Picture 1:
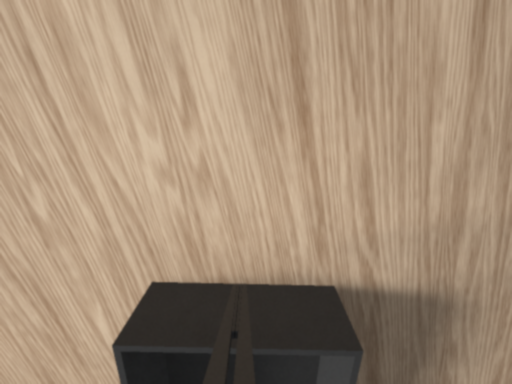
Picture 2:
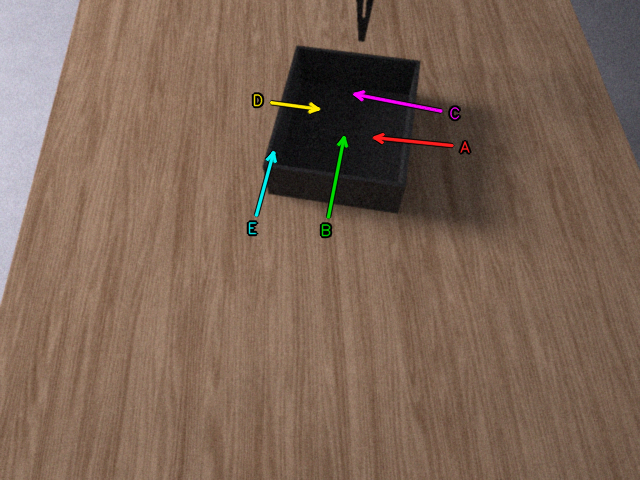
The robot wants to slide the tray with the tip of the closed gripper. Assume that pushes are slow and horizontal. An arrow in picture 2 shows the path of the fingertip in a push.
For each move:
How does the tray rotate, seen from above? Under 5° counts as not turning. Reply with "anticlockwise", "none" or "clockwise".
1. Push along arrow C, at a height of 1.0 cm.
anticlockwise
